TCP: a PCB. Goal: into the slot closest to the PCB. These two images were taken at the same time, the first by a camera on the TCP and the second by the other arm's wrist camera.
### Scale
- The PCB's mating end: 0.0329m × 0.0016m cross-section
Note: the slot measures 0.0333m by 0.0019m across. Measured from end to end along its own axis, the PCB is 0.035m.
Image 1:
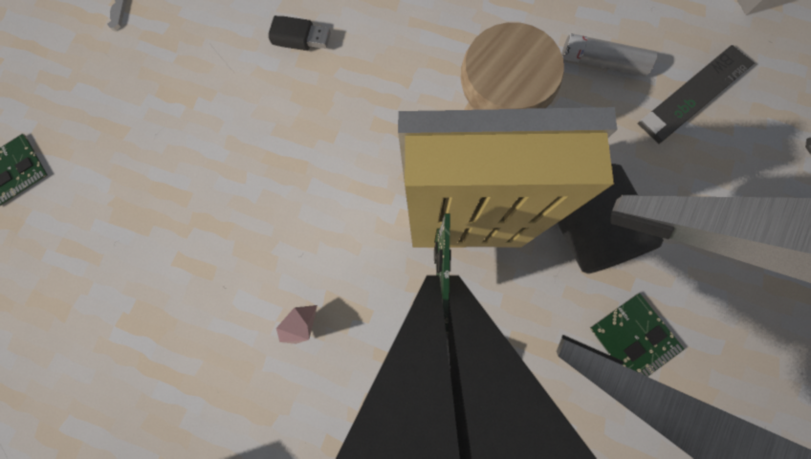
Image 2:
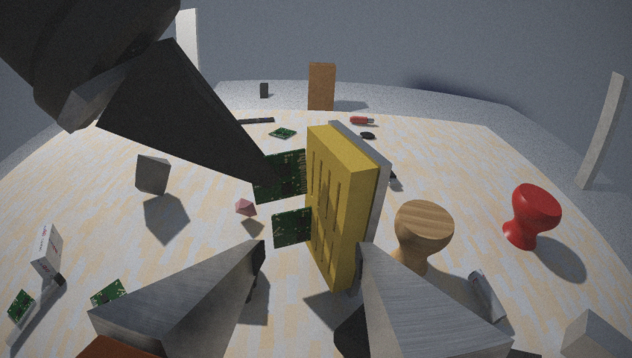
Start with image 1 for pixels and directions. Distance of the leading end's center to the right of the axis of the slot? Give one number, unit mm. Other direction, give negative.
0.1
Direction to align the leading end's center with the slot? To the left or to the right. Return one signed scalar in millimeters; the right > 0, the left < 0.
-0.1
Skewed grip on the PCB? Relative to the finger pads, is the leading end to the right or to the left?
right
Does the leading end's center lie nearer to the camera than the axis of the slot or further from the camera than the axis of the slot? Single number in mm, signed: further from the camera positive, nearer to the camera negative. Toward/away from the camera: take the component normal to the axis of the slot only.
-3.4
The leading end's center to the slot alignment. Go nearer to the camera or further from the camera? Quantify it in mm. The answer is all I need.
3.4 mm further
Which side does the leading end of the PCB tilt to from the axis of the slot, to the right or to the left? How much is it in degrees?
2° right
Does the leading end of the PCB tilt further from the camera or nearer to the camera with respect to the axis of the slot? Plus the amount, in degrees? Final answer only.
4° nearer
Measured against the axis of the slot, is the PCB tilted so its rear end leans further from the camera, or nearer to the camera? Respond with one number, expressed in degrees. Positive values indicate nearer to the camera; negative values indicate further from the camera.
-4
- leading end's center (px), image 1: (444, 222)
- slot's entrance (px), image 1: (443, 212)
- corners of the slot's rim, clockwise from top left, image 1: (443, 198), (450, 198), (443, 223), (438, 223)
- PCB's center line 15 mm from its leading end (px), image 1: (443, 267)
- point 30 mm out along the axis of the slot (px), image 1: (445, 300)
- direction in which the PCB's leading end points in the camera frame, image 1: [0.04, -0.99, 0.15]
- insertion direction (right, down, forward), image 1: [0.00, -0.98, 0.22]
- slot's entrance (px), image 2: (312, 175)
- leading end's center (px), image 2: (306, 171)
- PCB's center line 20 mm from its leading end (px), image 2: (275, 178)
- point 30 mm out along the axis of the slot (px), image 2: (266, 183)
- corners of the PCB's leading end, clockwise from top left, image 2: (304, 148), (305, 149), (307, 193), (306, 192)
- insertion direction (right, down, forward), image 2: [0.93, -0.17, 0.34]
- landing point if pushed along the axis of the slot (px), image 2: (312, 170)
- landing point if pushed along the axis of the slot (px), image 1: (444, 209)
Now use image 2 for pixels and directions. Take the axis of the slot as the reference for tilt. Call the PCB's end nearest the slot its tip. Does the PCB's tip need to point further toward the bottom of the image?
Yes
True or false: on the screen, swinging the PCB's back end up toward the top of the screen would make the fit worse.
False
